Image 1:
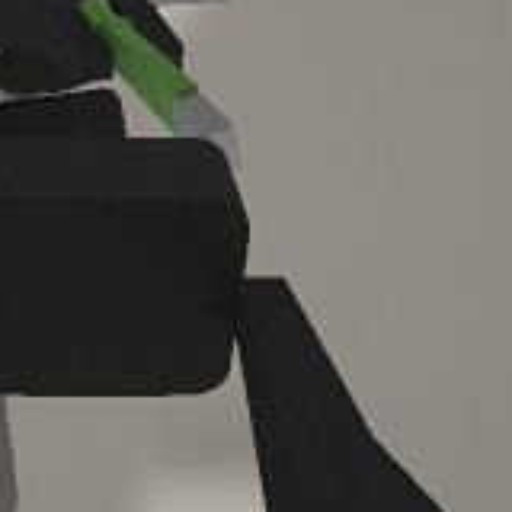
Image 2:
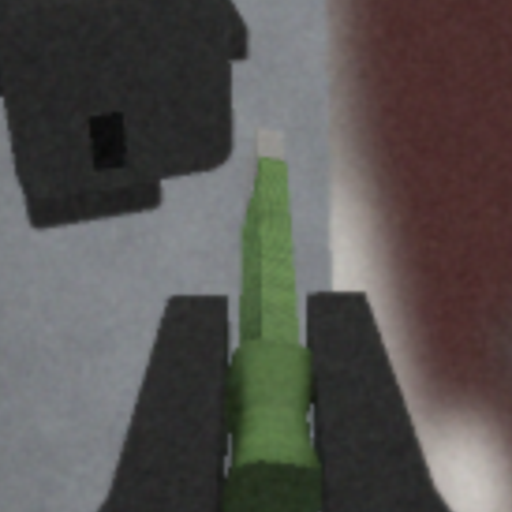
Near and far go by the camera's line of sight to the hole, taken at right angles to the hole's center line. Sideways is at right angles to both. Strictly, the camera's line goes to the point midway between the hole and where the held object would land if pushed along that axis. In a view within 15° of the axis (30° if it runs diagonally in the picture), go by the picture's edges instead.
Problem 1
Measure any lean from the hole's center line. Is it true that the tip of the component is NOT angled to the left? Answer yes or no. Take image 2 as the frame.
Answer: yes
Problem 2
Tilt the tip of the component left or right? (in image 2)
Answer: Left
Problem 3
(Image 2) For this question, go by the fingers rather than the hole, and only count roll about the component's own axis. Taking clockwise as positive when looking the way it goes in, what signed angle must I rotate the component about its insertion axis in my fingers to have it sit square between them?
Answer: -15°
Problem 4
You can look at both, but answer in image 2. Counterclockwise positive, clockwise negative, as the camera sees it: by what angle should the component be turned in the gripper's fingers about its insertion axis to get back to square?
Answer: 15°
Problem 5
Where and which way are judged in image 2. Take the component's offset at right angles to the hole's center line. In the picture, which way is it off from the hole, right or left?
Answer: right
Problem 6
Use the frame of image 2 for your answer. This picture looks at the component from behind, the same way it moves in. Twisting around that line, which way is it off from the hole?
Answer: Clockwise.
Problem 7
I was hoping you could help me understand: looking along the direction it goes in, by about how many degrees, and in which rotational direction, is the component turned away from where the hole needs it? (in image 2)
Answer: 15° clockwise
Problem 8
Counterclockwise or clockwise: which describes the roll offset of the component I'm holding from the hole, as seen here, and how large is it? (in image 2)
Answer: Clockwise, 15°.
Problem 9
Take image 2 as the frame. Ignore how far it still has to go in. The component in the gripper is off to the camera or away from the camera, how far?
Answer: Away from the camera, 8.9 mm.
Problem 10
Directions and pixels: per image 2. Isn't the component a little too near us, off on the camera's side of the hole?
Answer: No
